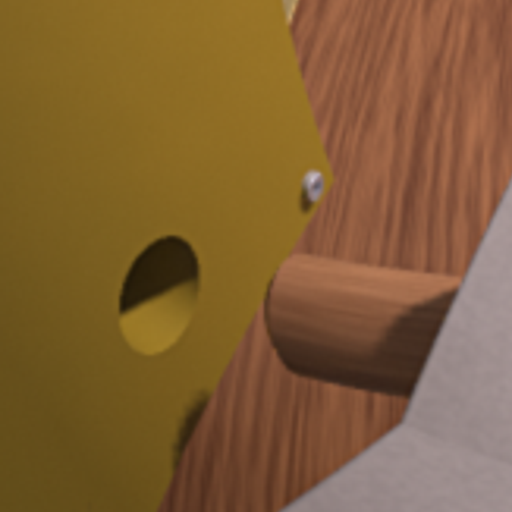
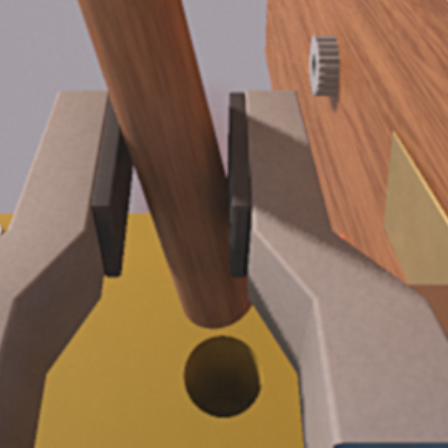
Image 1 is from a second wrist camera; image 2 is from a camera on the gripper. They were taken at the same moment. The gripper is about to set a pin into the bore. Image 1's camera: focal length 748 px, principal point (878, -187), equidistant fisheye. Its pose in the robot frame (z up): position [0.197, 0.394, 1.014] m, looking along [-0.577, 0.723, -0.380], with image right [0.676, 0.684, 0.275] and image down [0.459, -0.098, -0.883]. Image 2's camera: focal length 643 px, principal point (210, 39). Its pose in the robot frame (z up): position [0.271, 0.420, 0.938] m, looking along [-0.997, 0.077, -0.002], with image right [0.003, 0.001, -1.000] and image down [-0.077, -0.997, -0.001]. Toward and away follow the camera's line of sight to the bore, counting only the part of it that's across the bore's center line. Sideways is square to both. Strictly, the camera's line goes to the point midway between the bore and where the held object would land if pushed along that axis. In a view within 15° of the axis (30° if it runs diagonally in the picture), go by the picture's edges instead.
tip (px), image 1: (288, 312)
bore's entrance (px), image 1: (161, 296)
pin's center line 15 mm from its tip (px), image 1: (413, 335)
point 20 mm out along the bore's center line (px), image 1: (311, 386)
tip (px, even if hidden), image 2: (220, 303)
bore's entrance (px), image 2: (223, 374)
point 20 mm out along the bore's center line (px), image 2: (224, 323)
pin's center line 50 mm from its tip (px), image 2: (150, 68)
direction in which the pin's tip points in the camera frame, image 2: [0.20, 0.86, 0.48]
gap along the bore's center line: 14.4 mm
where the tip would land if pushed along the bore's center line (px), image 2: (219, 340)
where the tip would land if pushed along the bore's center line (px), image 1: (186, 251)
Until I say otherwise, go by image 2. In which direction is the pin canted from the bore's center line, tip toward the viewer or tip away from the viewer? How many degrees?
toward, 11°
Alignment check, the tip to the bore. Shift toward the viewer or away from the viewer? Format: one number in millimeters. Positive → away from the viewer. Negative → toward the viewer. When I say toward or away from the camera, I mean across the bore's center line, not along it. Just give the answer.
-6.3
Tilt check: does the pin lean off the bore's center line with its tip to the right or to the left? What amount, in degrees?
right, 12°
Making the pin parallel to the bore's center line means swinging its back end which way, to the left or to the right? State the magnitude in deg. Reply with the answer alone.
right, 12°
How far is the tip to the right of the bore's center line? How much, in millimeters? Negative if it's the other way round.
-0.9
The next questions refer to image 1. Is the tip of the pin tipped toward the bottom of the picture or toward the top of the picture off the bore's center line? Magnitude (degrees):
down, 14°
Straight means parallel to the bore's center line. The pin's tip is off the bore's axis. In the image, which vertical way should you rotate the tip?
Up
